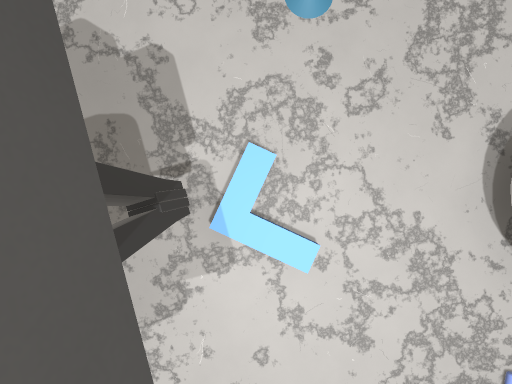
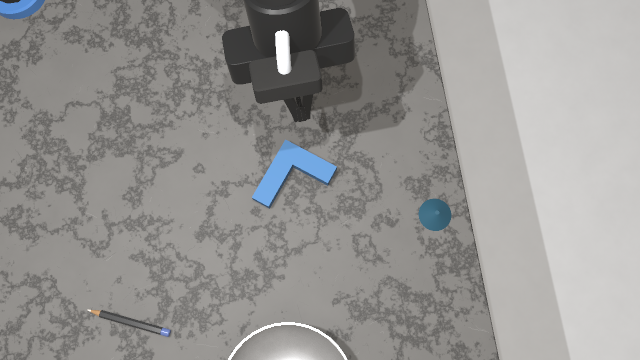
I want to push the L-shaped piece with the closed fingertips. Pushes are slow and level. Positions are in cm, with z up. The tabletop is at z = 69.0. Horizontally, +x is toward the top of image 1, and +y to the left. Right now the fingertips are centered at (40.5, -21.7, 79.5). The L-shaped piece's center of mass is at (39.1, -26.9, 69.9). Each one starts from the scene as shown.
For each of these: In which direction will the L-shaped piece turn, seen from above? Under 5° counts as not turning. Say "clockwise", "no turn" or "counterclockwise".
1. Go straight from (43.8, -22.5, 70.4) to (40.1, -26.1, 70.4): no turn
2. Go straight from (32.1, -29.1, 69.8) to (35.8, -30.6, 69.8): counterclockwise
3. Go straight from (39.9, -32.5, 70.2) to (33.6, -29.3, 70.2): clockwise
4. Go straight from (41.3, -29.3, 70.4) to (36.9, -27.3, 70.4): clockwise
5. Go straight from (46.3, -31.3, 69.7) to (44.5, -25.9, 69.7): counterclockwise
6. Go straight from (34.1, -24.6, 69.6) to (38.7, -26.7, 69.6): no turn
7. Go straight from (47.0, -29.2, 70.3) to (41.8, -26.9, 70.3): counterclockwise
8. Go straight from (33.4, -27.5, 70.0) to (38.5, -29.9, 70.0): counterclockwise
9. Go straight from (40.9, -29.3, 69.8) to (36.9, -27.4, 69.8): clockwise
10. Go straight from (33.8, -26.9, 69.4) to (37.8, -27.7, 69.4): counterclockwise
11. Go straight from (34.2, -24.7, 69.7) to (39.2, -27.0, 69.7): no turn
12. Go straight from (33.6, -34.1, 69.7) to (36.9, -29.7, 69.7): no turn
